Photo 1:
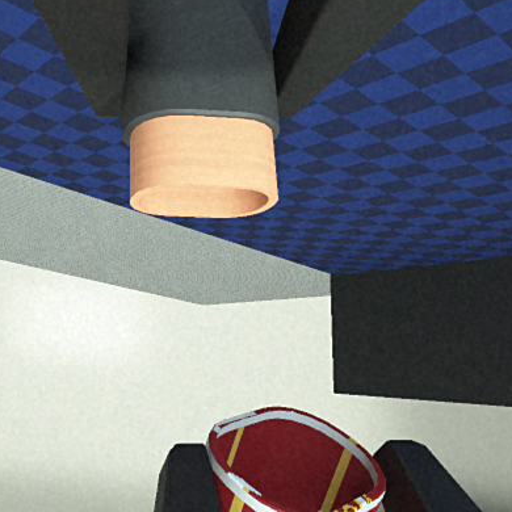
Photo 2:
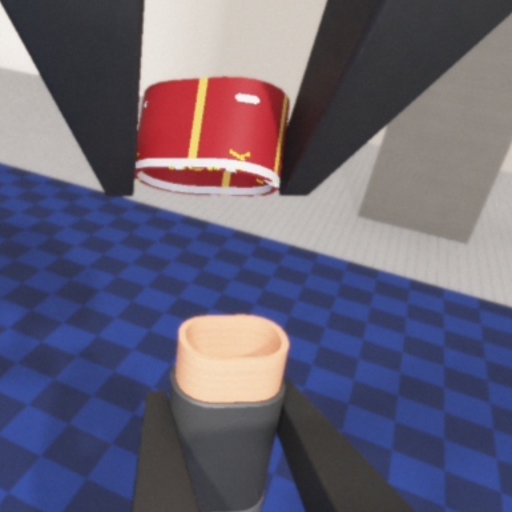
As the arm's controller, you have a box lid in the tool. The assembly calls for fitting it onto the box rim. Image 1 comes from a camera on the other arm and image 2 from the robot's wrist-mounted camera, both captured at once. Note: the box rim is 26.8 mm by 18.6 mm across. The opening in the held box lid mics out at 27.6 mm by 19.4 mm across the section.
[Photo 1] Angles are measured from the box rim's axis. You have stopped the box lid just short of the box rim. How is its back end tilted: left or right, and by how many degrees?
Left, 19.7°
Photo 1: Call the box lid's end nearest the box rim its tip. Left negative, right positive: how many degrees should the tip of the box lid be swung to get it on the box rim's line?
-19.7°
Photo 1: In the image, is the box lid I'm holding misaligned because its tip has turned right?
Yes
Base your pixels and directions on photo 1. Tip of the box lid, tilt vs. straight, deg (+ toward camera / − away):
28.5°
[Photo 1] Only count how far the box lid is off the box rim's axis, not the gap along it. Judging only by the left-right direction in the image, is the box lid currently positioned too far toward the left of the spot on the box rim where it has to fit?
No
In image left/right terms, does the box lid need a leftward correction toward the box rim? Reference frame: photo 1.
Yes
